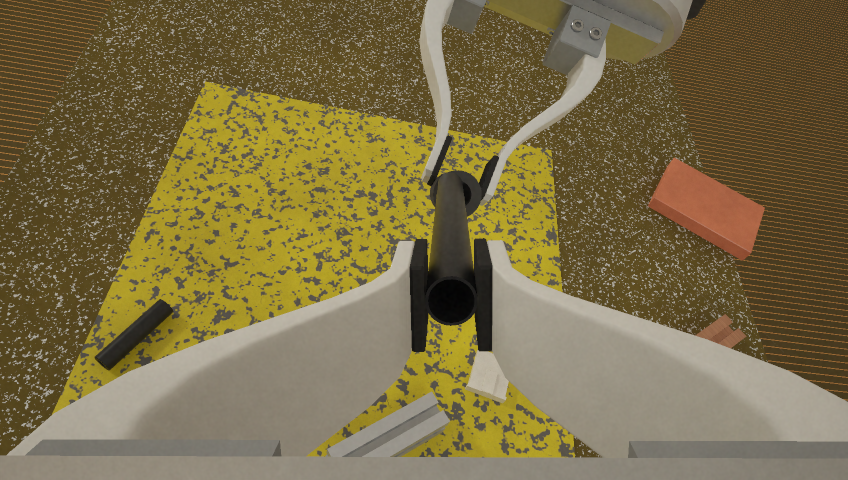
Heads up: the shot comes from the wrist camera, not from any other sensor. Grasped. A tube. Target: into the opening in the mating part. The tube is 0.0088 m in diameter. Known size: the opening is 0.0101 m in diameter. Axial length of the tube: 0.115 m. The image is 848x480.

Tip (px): (450, 184)
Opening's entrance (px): (457, 194)
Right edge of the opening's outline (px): (471, 194)
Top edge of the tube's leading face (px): (450, 172)
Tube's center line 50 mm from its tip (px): (450, 215)
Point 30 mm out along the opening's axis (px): (465, 196)
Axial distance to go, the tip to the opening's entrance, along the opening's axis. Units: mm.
Unclear when looking along the axis: roughly 0 to 18 mm. A look from the side would settle it.
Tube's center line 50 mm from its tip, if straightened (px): (463, 184)
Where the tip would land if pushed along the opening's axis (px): (449, 184)
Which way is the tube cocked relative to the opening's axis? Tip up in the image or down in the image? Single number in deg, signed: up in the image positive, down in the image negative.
10
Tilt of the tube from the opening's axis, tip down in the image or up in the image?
Up
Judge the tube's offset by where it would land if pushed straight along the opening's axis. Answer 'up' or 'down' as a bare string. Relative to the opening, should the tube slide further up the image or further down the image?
down
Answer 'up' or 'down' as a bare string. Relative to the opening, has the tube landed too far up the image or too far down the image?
up
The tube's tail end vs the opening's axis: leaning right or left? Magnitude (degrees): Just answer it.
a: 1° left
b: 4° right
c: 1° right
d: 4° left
d
